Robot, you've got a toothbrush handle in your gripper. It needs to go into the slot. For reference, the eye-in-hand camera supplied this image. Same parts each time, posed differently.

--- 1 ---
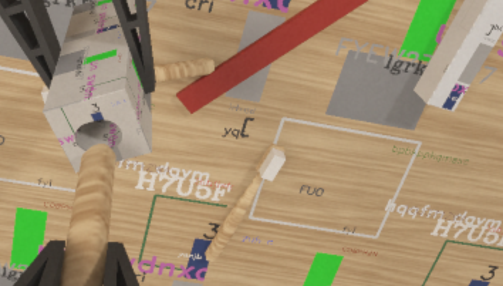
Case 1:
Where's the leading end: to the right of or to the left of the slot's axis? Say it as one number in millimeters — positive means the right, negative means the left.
1
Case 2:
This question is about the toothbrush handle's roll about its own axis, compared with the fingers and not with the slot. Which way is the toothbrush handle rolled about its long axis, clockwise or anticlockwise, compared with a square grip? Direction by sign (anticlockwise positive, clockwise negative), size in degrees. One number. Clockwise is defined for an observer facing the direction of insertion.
23
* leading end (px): x=99, y=150
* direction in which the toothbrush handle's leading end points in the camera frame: [-0.07, -0.48, 0.88]

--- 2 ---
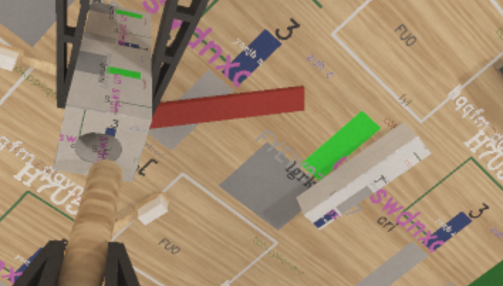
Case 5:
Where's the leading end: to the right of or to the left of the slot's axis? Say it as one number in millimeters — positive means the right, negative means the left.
4
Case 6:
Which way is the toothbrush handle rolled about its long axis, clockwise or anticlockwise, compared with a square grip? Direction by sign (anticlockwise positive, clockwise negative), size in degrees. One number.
-10
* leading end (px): x=107, y=166
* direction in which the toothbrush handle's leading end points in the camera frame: [-0.02, -0.33, 0.95]

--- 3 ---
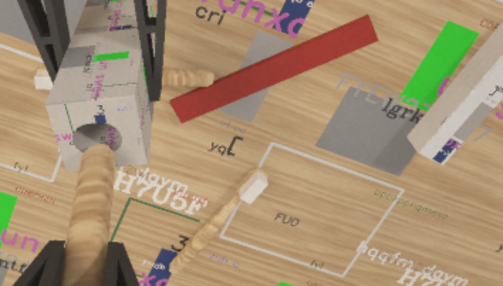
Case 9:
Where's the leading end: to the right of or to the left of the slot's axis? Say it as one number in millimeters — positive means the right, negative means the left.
2
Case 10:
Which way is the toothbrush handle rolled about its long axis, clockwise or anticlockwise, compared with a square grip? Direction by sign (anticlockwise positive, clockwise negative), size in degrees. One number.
14
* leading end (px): x=99, y=150
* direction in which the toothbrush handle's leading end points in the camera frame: [-0.07, -0.48, 0.88]

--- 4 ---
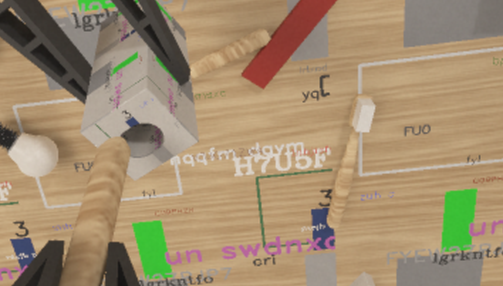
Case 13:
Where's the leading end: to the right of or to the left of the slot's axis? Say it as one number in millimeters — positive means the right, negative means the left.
-8
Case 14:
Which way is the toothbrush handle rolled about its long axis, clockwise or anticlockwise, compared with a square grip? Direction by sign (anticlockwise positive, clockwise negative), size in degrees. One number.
31
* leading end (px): x=116, y=142
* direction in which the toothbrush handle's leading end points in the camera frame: [0.06, -0.55, 0.83]

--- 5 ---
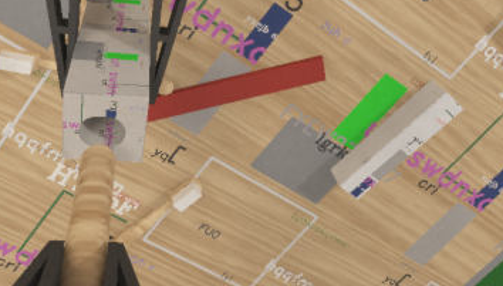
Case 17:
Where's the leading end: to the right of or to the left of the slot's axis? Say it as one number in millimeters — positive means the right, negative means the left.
0
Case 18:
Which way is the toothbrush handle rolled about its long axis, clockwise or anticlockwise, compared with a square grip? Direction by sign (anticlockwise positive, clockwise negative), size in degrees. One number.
0
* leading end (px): x=99, y=150
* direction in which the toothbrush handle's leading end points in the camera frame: [-0.07, -0.48, 0.88]

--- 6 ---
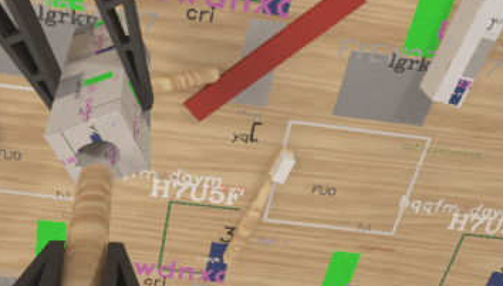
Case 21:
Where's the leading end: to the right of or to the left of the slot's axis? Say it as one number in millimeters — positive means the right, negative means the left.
0
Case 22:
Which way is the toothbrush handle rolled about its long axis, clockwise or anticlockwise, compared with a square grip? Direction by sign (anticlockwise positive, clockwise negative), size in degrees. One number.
0
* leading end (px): x=97, y=169
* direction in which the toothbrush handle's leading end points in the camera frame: [-0.10, -0.29, 0.95]

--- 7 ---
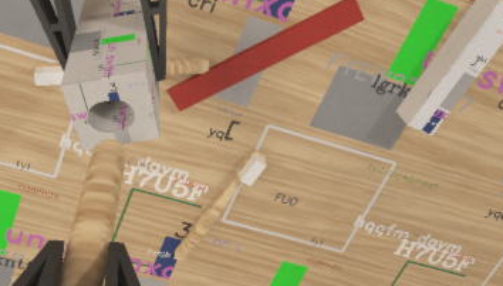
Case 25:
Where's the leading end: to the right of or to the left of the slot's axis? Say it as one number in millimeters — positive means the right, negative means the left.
1
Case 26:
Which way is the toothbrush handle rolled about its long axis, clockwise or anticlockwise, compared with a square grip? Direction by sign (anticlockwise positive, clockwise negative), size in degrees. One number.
-2
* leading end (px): x=111, y=144
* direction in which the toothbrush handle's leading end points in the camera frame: [0.03, -0.53, 0.85]

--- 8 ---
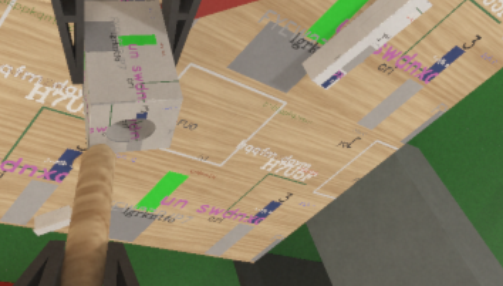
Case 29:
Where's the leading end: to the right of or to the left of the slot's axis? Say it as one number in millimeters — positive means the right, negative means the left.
-11
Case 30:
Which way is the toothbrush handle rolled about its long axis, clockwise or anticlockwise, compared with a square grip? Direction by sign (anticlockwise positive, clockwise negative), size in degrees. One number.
22
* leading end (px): x=99, y=150
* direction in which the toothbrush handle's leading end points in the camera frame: [-0.07, -0.48, 0.88]
